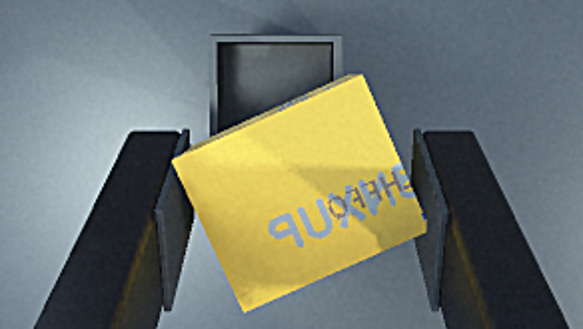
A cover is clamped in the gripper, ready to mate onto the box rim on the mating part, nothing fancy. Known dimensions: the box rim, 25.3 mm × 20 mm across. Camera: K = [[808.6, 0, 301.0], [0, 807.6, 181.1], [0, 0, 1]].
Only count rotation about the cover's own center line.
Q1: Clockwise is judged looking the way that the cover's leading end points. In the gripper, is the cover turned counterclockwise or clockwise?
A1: counterclockwise

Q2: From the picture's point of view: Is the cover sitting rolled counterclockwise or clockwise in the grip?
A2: counterclockwise

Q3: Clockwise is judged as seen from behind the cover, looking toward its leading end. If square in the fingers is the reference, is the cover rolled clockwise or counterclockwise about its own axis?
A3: counterclockwise
